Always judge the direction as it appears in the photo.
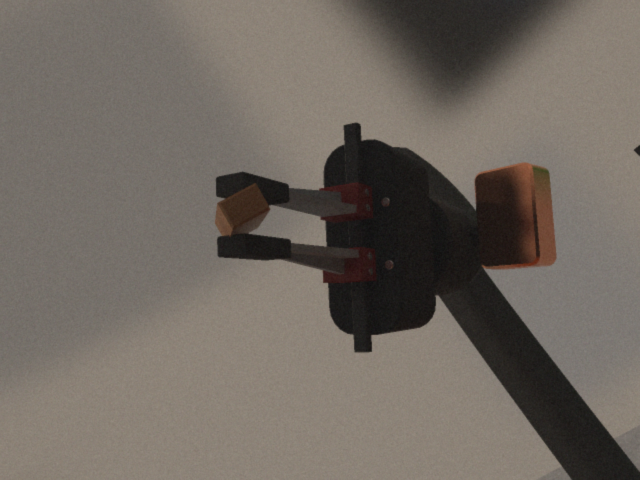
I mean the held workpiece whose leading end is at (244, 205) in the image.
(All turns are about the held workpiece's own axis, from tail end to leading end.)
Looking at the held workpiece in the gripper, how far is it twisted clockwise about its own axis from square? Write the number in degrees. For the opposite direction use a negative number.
-28
